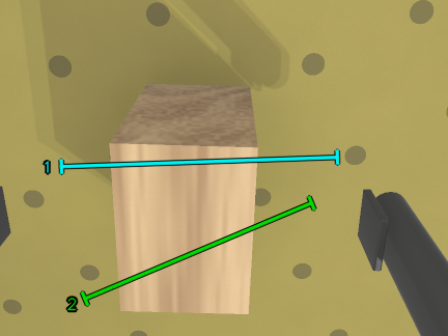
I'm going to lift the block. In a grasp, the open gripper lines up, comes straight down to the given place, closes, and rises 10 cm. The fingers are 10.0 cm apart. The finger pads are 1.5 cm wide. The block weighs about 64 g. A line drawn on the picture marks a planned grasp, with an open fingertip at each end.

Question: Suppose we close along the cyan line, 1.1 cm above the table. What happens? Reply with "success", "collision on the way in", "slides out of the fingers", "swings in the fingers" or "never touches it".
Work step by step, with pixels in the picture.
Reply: Open fingertips: (61, 166) and (337, 157)
Way in: clear.
The fingers overlap it by 4.1 cm from their tips.
Width at the pads: 3.8 cm
Once gripped, the pads press on it head-on.
Weight: about 64 g
Center of mass: (192, 186), 0.1 cm horizontally from the middle of where it's gripped
The pads can hold that.
Answer: success
